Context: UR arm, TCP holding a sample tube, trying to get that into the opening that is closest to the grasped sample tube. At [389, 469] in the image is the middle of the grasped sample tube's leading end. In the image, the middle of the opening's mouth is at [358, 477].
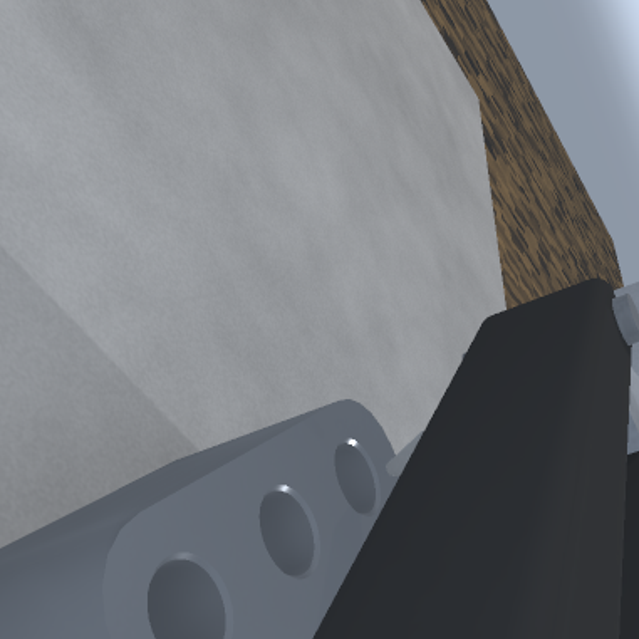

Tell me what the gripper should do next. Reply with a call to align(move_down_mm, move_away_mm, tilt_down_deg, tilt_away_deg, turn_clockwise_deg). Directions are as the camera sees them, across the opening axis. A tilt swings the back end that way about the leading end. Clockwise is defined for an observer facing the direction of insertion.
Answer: align(-0.5, -0.2, 0, 0, 0)
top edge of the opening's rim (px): [346, 442]
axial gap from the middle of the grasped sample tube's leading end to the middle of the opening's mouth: 5 mm
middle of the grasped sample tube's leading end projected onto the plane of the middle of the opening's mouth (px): [360, 480]
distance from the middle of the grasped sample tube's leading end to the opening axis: 1 mm
